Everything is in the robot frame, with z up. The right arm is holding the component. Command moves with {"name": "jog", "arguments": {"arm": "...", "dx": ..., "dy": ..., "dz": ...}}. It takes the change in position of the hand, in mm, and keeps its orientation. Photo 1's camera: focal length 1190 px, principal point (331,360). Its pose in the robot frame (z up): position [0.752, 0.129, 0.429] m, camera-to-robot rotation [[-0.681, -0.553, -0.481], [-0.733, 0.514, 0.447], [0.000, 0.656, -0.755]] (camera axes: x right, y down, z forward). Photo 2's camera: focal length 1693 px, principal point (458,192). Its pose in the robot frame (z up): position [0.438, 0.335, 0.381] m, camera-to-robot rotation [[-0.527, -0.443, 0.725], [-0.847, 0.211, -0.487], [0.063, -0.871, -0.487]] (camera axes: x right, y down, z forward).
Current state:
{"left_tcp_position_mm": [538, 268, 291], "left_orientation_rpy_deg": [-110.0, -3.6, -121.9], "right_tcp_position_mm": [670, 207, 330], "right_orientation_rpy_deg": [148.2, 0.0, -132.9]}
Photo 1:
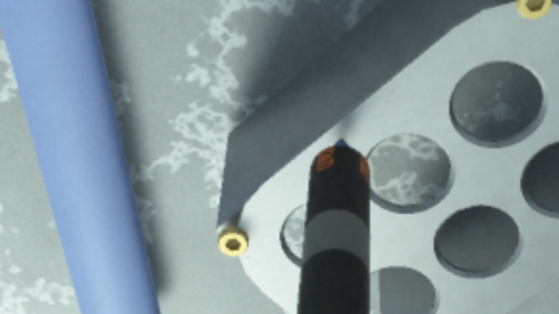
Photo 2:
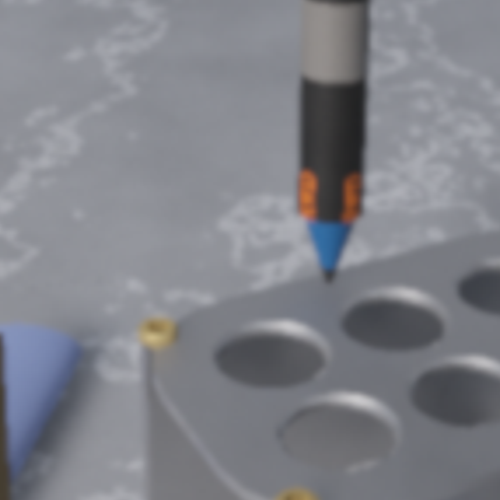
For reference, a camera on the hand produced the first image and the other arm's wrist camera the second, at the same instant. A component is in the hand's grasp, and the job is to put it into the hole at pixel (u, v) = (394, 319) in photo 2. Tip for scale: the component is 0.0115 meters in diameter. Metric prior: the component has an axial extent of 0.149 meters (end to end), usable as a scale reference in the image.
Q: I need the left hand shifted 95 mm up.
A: {"name": "jog", "arguments": {"arm": "left", "dx": 0, "dy": 0, "dz": 95}}
